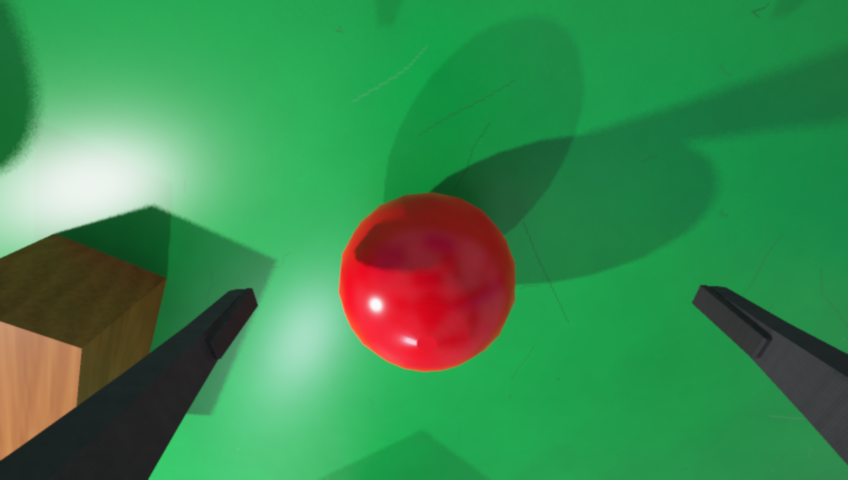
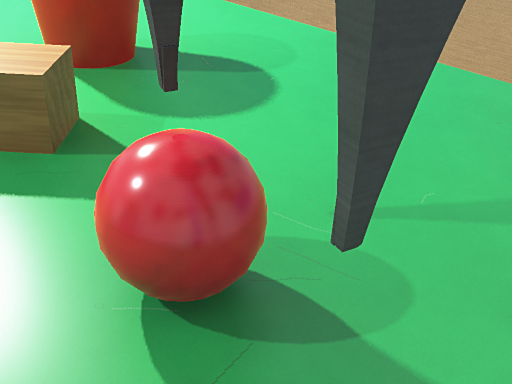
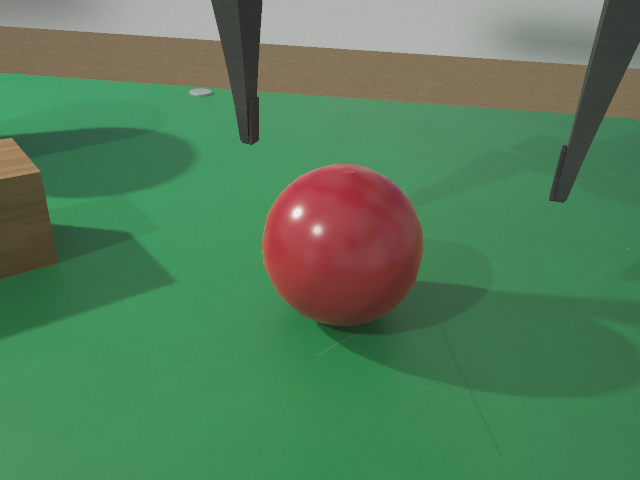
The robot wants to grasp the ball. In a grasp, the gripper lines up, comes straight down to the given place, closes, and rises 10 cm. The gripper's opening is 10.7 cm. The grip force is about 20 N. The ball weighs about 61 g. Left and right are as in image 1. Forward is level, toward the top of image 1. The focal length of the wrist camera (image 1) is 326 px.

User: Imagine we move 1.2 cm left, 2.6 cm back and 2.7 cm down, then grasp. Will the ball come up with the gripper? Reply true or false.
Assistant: true

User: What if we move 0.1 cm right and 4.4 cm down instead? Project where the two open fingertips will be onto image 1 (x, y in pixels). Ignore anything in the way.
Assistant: (315, 221) and (612, 217)
